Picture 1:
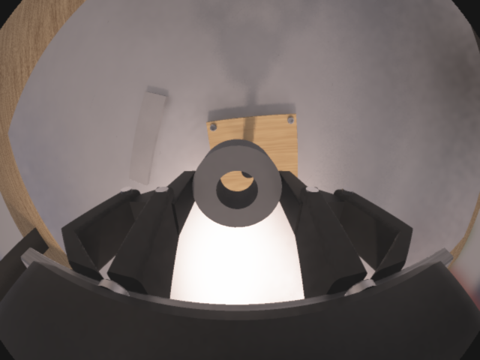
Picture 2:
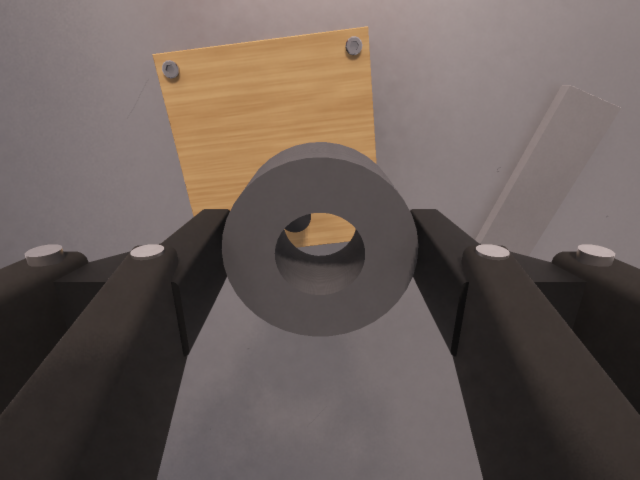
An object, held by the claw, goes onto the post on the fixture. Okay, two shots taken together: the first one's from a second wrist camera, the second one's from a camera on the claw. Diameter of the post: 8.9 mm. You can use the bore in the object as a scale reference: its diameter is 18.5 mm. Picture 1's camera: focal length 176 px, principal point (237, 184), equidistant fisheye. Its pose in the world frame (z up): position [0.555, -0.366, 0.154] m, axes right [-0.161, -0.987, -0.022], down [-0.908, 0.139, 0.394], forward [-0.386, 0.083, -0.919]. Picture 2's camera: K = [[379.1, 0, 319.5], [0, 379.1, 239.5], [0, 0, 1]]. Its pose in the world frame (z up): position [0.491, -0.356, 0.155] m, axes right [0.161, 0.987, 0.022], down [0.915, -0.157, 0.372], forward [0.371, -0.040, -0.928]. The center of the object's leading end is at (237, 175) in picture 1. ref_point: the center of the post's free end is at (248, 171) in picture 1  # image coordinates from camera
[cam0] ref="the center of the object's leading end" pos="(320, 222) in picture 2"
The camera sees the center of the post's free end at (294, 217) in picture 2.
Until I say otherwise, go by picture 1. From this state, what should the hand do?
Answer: Move the object 6.7 mm right. Then push it straight on.
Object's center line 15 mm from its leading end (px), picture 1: (237, 186)
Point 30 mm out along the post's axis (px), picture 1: (251, 194)
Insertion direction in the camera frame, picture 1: [0.02, -0.39, 0.92]
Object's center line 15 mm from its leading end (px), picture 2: (320, 246)
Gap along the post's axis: 6.4 mm
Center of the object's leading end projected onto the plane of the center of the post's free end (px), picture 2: (319, 214)
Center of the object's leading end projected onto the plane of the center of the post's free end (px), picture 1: (237, 171)
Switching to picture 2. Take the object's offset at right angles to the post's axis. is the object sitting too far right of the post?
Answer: yes
